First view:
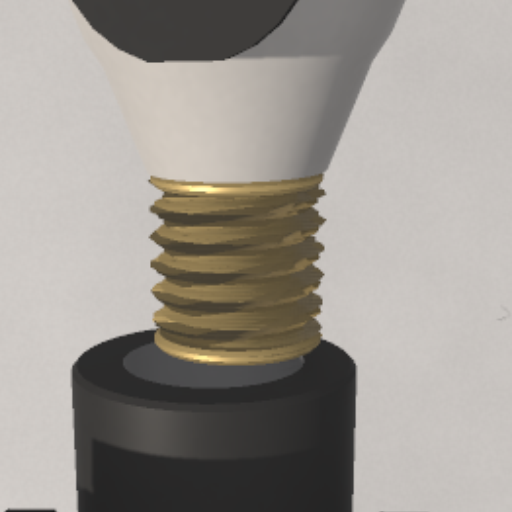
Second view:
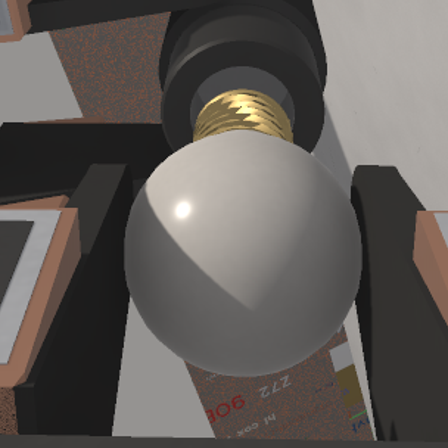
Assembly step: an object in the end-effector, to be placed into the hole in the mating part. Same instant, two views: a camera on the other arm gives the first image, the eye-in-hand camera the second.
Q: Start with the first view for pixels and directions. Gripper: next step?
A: Move the object 0.002 m left. Then guide it straight in.
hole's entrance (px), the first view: [213, 359]
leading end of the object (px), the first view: [237, 342]
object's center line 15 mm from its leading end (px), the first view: [236, 123]
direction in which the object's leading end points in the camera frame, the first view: [0.03, 0.95, 0.30]
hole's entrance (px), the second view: [242, 115]
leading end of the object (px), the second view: [242, 132]
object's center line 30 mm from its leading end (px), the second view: [241, 277]
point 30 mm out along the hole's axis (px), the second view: [241, 253]
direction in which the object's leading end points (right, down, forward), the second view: [0.05, -0.35, 0.94]
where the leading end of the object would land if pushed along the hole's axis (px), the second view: [242, 127]
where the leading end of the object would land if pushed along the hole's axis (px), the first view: [237, 360]

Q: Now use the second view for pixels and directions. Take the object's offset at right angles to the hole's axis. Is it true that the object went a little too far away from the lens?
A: Yes
